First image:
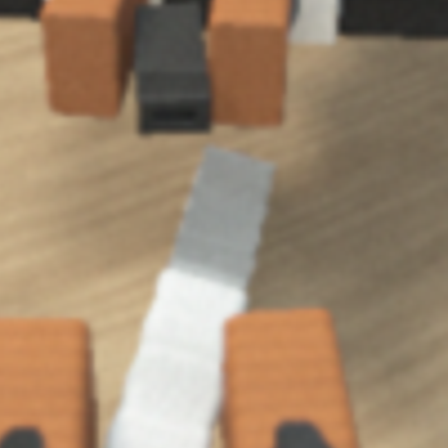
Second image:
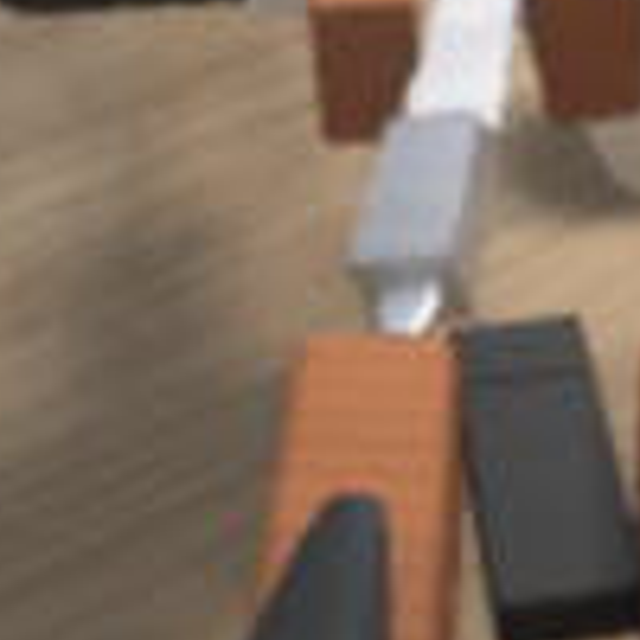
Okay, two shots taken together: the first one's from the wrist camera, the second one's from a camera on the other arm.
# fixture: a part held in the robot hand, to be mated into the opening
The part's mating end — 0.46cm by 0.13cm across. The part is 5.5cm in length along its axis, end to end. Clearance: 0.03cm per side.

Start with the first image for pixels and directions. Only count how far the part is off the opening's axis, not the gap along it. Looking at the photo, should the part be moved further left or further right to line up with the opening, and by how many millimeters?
Further left, 7.5 mm
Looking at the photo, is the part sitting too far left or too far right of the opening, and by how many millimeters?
Too far right, 7.5 mm
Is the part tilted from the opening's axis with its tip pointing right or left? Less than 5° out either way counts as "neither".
Right
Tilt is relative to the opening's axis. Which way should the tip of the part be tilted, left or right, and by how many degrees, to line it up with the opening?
Left, 14 degrees
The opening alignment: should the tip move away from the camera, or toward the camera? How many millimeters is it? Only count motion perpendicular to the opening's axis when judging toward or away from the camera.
Toward, 3.1 mm
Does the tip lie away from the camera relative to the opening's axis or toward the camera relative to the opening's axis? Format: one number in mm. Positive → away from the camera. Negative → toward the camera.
3.1
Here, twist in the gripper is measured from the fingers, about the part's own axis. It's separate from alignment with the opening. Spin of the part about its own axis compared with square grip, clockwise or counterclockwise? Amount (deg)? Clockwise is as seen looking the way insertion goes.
Unclear from this view: somewhere between 29° clockwise and 5° counterclockwise. A closer look or another angle would help.
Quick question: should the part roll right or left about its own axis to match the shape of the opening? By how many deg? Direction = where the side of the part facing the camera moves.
Can't tell exactly from this view: somewhere between 34° left and 1° left. A closer look or another angle would help.
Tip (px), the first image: x=239, y=152
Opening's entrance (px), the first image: x=174, y=117
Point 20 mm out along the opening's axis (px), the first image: x=180, y=223
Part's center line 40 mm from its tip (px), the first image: x=169, y=409
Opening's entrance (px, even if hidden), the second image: x=514, y=345
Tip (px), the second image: x=401, y=335
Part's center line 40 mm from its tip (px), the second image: x=469, y=38
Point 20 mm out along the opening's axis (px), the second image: x=478, y=171
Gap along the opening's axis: 4.6 mm
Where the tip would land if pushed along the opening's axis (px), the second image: x=406, y=379
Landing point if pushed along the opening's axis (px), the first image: x=236, y=130
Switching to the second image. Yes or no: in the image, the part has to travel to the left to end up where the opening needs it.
No
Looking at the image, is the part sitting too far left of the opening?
Yes
